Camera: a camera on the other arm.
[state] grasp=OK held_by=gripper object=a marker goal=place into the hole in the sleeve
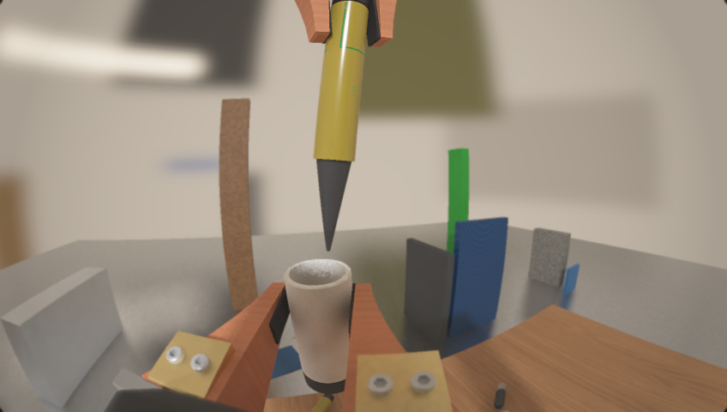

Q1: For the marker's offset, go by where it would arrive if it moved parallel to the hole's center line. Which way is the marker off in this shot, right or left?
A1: It's off to the right.
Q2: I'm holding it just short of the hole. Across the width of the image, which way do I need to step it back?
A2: To the left.
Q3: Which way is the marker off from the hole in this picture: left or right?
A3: right
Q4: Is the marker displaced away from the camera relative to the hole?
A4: Yes
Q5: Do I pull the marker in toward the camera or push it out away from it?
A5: Pull it in toward the camera, 13.4 mm.
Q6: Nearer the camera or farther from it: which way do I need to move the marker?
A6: Nearer the camera.
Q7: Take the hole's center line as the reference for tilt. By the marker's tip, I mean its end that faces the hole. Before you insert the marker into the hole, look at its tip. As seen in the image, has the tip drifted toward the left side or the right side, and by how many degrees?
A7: The left side, 6.8 degrees
